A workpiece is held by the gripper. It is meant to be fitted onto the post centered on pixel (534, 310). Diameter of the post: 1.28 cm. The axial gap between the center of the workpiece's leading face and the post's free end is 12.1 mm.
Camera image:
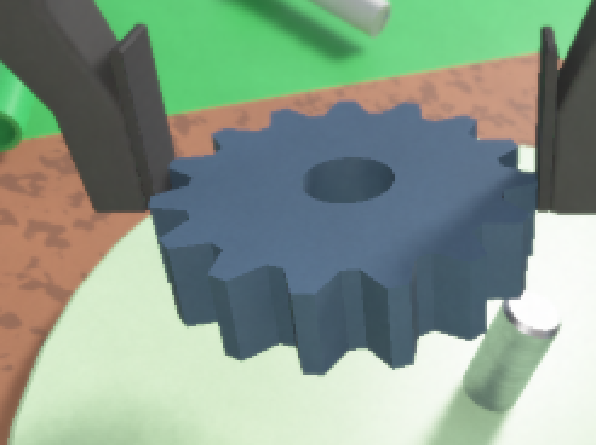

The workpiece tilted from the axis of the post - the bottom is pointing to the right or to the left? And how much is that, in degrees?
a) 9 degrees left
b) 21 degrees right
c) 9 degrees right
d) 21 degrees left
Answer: b
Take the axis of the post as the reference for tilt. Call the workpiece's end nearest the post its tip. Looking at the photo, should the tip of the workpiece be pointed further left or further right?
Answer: It should be pointed further left.
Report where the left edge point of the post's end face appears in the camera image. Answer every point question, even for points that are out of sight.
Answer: (510, 298)
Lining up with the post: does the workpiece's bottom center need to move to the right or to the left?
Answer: Right
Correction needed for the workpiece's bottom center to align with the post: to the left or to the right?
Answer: Right
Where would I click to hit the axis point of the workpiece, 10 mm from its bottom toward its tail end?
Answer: (350, 201)
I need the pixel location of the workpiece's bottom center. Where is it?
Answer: (354, 253)
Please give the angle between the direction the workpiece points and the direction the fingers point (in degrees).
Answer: 0 degrees
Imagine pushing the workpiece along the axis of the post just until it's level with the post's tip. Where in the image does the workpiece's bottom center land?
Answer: (335, 304)
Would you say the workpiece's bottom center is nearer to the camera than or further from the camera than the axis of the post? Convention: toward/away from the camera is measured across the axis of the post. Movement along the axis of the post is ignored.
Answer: Nearer
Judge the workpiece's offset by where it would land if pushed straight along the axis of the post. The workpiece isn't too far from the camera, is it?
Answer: No, it isn't.
